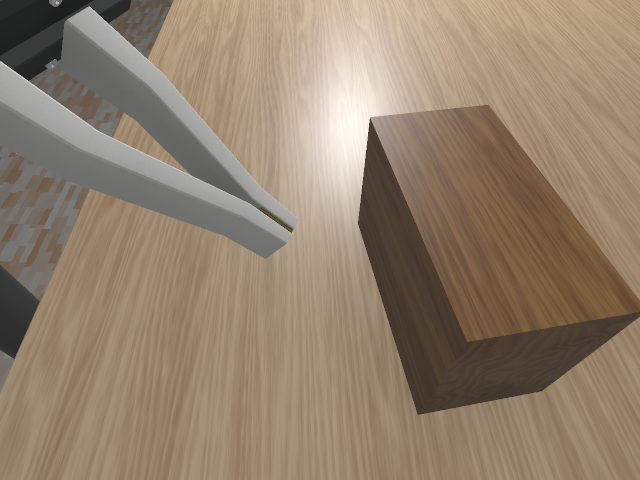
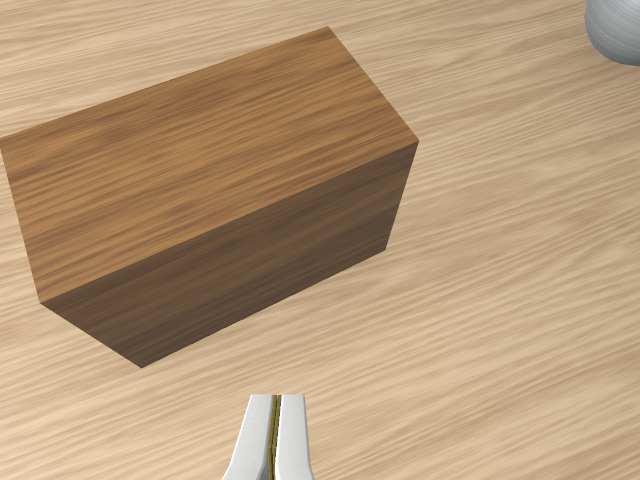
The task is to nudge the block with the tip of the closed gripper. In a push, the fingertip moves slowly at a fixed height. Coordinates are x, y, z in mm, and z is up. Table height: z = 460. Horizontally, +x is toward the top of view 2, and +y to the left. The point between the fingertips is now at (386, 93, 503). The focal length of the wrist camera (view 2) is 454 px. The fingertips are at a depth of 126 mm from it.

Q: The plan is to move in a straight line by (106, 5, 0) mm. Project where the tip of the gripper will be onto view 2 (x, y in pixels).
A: (278, 125)

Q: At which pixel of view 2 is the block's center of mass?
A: (230, 205)

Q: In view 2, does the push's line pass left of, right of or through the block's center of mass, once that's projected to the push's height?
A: Right of it

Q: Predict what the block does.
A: It slides, and turns counterclockwise by about 45° (seen from above).

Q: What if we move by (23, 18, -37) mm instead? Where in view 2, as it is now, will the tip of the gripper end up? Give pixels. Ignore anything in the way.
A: (240, 366)
